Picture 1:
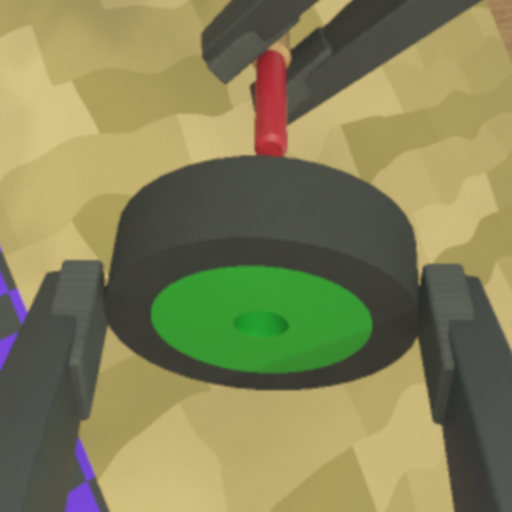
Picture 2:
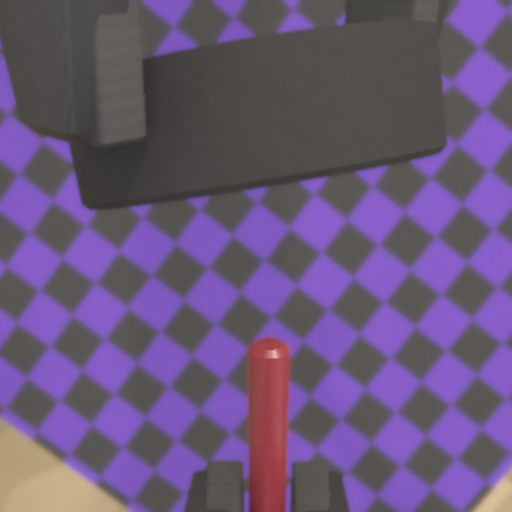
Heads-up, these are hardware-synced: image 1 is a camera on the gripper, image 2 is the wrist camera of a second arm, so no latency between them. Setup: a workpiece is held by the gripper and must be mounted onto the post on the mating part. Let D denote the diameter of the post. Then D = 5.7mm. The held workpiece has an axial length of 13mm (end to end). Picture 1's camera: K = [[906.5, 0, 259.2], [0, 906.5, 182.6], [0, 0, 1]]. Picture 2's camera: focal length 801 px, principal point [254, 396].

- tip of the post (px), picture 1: [270, 150]
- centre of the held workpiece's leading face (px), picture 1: [266, 244]
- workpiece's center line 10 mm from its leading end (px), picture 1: [262, 303]
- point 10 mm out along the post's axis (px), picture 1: [270, 187]
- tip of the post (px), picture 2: [268, 343]
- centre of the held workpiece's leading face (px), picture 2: [263, 180]
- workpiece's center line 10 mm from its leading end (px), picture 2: [250, 94]
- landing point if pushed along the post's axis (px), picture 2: [262, 337]
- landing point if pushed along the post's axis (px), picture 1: [266, 159]
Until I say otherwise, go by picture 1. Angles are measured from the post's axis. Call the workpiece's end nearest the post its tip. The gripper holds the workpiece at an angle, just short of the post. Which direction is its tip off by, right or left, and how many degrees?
Right, 3 degrees
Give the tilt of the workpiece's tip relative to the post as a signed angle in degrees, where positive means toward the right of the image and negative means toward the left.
+3°
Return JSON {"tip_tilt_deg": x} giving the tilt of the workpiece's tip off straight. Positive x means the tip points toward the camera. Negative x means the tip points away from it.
{"tip_tilt_deg": 15}
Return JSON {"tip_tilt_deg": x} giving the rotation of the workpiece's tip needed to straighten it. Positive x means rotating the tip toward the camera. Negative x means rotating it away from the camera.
{"tip_tilt_deg": -15}
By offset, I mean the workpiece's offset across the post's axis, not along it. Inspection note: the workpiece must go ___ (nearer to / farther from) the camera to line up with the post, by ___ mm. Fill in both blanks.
Nearer to, 1.8 mm
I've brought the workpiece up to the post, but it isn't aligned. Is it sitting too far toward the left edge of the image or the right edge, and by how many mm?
The left edge, 0.7 mm
